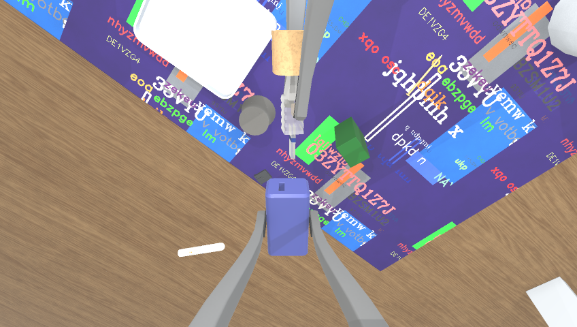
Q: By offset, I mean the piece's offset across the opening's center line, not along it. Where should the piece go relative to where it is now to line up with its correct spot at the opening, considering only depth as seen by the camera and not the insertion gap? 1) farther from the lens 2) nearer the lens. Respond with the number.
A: 2
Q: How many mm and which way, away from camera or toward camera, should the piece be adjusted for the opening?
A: 3 mm toward the camera.
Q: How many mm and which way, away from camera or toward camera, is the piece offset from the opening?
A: 3 mm away from the camera.
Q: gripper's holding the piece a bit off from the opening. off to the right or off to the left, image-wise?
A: to the right
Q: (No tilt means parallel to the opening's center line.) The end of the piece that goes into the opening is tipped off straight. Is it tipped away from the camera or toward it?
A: toward
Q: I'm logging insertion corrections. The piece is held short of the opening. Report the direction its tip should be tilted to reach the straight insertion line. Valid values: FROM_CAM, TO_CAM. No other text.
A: FROM_CAM
